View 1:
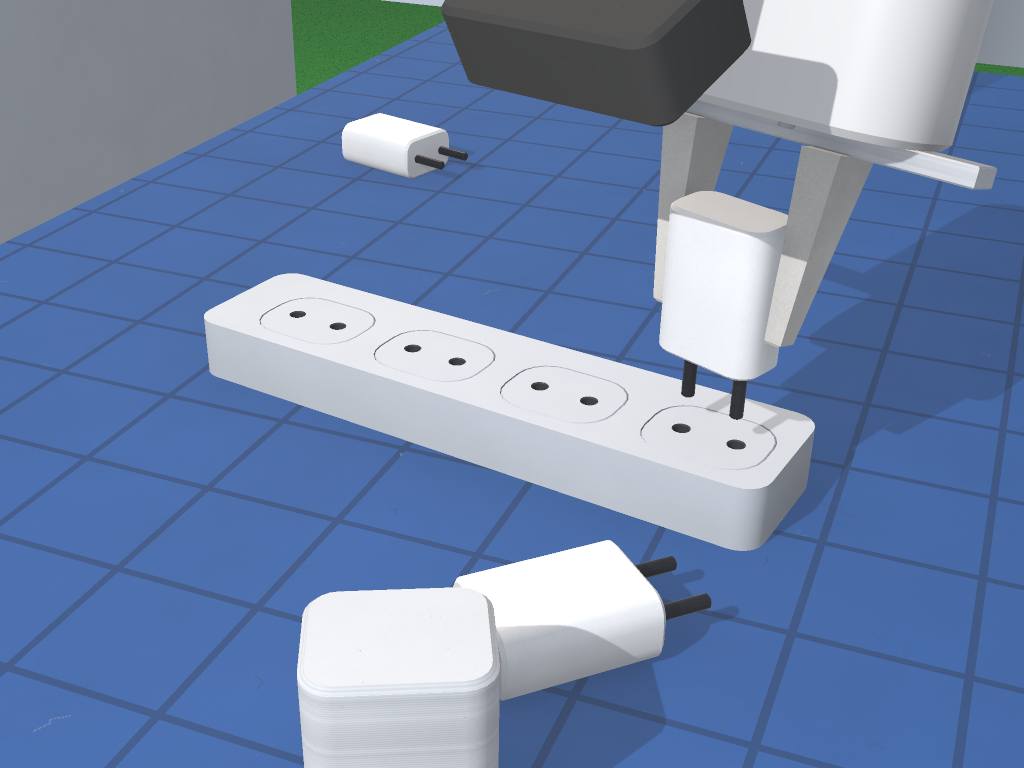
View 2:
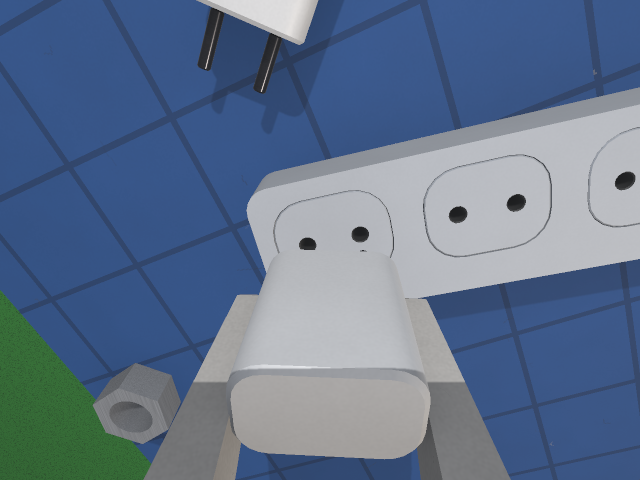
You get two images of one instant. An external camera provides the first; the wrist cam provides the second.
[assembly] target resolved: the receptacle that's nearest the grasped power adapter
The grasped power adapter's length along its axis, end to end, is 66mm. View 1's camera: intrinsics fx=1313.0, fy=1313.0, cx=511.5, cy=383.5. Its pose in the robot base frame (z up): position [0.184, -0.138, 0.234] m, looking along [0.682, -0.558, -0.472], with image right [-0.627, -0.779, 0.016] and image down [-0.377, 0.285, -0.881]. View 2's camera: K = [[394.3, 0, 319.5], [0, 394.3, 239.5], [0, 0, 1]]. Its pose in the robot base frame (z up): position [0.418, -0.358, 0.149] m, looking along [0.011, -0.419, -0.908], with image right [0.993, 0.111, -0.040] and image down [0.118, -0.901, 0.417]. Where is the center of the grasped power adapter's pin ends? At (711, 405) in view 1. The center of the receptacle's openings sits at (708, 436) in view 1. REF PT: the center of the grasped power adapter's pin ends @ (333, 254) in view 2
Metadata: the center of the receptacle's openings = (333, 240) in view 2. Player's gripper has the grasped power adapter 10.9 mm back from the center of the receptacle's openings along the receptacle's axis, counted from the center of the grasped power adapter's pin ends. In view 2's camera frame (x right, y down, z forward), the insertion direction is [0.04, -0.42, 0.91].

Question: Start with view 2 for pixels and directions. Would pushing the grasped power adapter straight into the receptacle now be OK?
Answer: Not yet. Turn the grasped power adapter 13.8° counterclockwise, as seen from its tail end. Then slide it straight in.

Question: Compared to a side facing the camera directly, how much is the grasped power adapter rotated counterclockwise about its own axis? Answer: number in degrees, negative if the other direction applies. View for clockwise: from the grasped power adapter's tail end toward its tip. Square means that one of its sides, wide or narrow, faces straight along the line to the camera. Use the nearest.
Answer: 1.3

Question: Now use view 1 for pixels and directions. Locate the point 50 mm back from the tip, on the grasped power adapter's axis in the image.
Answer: (727, 259)

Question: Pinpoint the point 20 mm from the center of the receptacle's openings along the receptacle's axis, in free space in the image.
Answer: (713, 381)

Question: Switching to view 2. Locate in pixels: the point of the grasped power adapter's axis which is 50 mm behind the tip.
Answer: (329, 359)

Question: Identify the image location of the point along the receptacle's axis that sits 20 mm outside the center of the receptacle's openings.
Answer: (333, 267)

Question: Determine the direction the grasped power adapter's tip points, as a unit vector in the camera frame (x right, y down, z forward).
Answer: [0.05, -0.41, 0.91]

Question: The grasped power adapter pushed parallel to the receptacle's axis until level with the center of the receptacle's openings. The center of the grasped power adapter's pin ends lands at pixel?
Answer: (334, 240)

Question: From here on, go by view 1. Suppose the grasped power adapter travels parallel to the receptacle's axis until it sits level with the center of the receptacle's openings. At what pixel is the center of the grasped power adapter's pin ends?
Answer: (708, 435)
